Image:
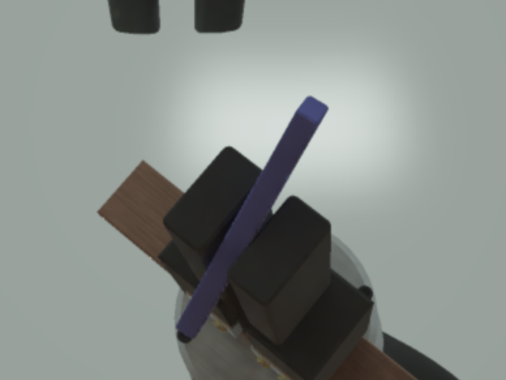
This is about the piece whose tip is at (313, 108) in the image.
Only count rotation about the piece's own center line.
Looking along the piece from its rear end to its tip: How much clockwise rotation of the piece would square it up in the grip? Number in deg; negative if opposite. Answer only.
-12
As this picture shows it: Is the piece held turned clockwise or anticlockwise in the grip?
Anticlockwise
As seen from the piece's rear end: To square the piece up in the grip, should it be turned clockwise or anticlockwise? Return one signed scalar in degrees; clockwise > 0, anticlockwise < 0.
-12
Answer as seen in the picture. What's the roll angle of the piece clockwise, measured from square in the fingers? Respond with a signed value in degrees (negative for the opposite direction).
-12
